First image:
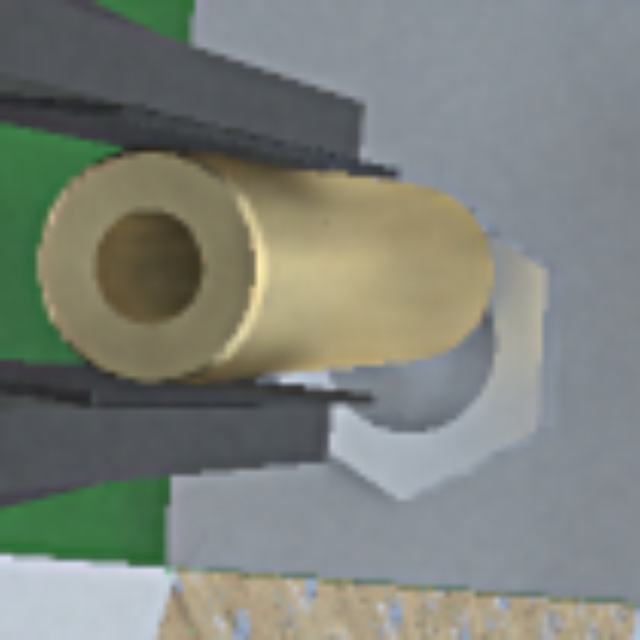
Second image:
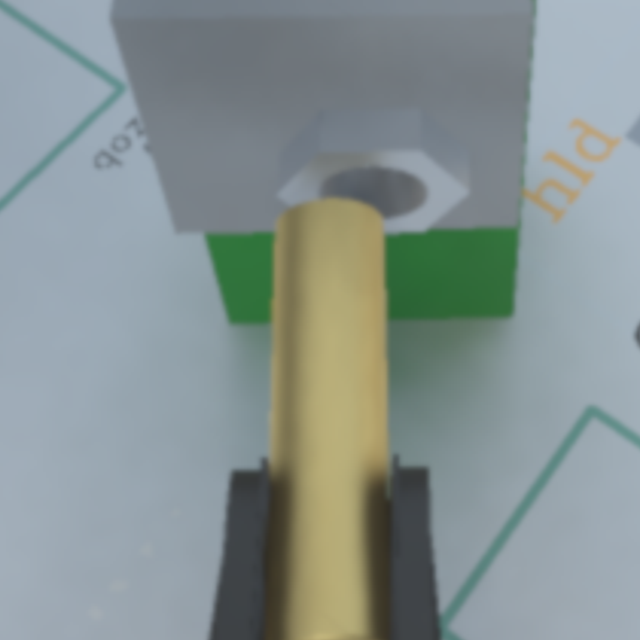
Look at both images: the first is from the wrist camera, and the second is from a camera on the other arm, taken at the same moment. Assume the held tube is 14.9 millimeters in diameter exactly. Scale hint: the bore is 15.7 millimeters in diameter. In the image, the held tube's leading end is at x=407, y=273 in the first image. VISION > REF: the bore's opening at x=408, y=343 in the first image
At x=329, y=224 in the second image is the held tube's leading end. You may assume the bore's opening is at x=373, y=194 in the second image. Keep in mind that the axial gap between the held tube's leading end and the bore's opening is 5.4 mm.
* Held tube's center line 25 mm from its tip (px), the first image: x=312, y=270
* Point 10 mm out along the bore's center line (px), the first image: x=373, y=341
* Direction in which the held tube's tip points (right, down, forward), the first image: [0.19, -0.08, 0.98]
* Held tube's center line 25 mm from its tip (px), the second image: x=329, y=397
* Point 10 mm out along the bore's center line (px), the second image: x=371, y=258
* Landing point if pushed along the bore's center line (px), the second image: x=331, y=190
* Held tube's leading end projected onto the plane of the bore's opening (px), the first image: x=425, y=275
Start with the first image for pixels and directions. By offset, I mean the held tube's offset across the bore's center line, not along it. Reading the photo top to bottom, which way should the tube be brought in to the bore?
Toward the bottom
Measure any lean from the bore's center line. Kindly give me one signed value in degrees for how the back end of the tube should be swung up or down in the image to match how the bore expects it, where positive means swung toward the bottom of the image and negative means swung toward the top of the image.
-2.2°
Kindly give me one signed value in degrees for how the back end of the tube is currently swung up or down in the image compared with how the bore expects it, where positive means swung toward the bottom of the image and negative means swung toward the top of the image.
+2.2°
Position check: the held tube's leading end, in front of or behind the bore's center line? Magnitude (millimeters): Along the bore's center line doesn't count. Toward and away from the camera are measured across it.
In front, 0.9 mm
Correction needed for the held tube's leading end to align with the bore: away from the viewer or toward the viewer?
Away
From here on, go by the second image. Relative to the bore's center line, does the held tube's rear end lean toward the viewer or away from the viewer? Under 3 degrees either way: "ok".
ok
